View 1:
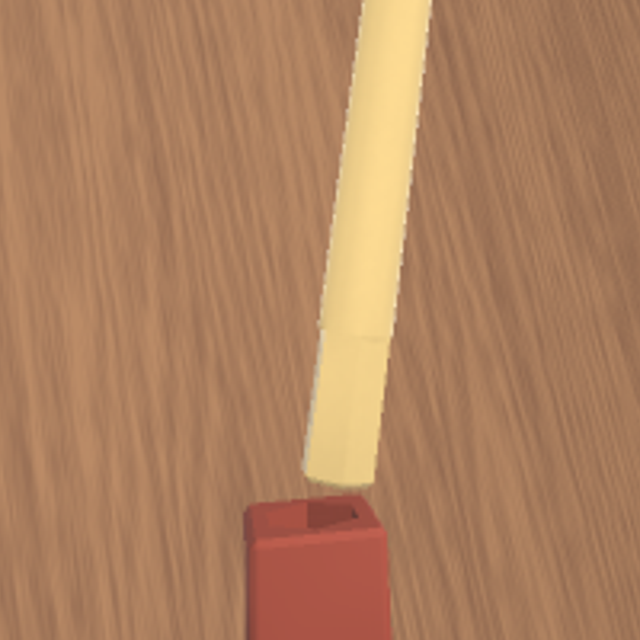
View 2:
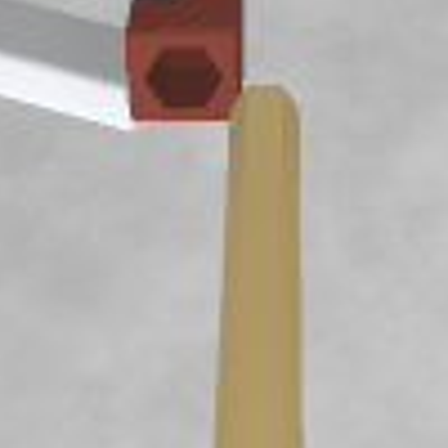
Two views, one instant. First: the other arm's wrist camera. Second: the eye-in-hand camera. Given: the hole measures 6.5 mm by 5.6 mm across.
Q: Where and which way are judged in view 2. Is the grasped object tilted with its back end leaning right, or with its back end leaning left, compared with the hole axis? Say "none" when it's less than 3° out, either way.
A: none

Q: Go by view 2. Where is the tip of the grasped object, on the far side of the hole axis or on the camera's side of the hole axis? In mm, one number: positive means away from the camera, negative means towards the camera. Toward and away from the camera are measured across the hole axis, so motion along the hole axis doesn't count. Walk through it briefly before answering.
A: View 2: tip at [264, 105], hole at [183, 78]
View 1: tip at [336, 480], hole at [311, 515]
Let g be the gap along the axis, d the offset away from view 2's camera, and s the offset to the right in view 2
s ≈ 6.6 mm
In view 2 it looks 1.6 mm out along the axis: 0.48 g + 0.88 d - 0.06 s = 1.6
In view 1 it looks 2.1 mm out along the axis: 0.97 g + 0.01 d + 0.24 s = 2.1
Solving: g = 0.5 mm, d = 2.0 mm
Final answer: 2.0

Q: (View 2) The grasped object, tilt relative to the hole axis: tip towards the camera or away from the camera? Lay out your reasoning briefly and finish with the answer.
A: Tip at [264, 105]
30 mm back along its center line: [258, 410]
If it were straight, that would be at [267, 350]
The difference has a component of 65.4 px away from the camera
At about 12.86 px/mm, that's 65.4 / 12.86 = 5.1 mm
Its back end leans asin(5.1 / 30) = 10° that way, so its tip points towards the camera
Final answer: towards
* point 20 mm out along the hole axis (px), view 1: [304, 196]
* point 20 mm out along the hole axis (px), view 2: [169, 220]
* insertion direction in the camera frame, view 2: [-0.04, -0.39, 0.92]
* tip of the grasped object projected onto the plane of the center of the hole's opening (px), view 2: [264, 102]
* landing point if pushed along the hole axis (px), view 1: [336, 487]

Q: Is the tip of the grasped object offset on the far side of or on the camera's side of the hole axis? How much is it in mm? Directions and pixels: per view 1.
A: 6.7 mm to the far side

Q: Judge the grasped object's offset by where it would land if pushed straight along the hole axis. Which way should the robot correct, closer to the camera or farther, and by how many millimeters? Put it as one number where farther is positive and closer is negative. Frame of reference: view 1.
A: -6.7 mm
